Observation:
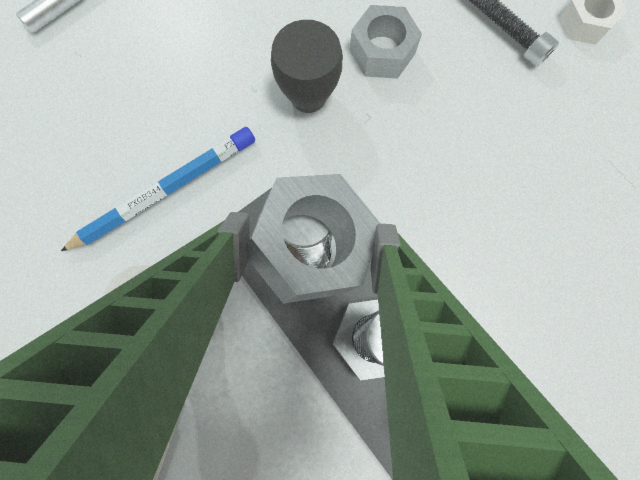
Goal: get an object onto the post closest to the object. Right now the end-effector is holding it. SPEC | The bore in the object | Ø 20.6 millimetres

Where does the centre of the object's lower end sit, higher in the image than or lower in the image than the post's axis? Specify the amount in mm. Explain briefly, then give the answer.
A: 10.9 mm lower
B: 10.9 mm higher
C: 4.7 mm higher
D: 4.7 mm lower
Leading end at [303, 246], post at [304, 218]
Gap along the axis ≈ 6.5 mm
Pushed straight on, it lands at [304, 251]
Its miss has a component of 32.8 px toward the bottom of the picture
Scale that way ≈ 3.02 px/mm
Offset = 32.8 / 3.02 = 10.9 mm
So: A

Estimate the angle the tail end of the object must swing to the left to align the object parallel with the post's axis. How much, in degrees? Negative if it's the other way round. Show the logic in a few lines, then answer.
Leading end at [303, 246]
10 mm back along its center line: [312, 238]
If it were straight, that would be at [302, 239]
The difference has a component of 10.1 px to the right
At about 3.55 px/mm, that's 10.1 / 3.55 = 2.8 mm
Its tail end leans asin(2.8 / 10) = 16° that way, so its leading end points to the left
So: +16

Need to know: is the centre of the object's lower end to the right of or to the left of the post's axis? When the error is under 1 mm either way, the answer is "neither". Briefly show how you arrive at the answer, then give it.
Leading end at [303, 246], post at [304, 218]
Gap along the axis ≈ 6.5 mm
Pushed straight on, it lands at [304, 251]
Its miss has a component of 0.9 px to the right
Scale that way ≈ 3.11 px/mm
Offset = 0.9 / 3.11 = 0.3 mm
So: neither

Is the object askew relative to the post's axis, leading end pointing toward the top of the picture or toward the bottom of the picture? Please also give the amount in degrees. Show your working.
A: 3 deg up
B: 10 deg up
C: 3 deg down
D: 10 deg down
Leading end at [303, 246]
10 mm back along its center line: [312, 238]
If it were straight, that would be at [302, 239]
The difference has a component of 1.7 px toward the top of the picture
At about 3.45 px/mm, that's 1.7 / 3.45 = 0.5 mm
Its tail end leans asin(0.5 / 10) = 3° that way, so its leading end points toward the bottom of the picture
So: C
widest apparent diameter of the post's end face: 56 px
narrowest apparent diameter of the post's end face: 53 px
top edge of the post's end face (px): [304, 191]
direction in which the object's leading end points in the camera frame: [-0.28, 0.27, 0.92]
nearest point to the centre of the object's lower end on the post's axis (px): [303, 212]
